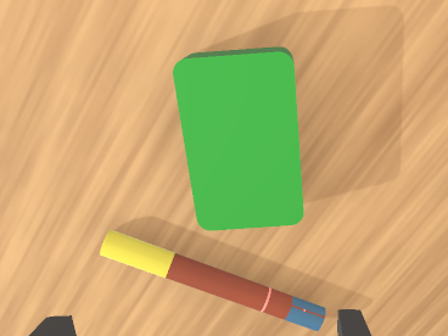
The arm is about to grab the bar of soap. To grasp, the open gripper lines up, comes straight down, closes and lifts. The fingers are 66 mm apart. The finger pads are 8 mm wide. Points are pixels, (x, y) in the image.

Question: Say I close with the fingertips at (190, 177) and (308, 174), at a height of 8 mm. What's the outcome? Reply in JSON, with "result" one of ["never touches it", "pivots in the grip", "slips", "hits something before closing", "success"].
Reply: {"result": "success"}
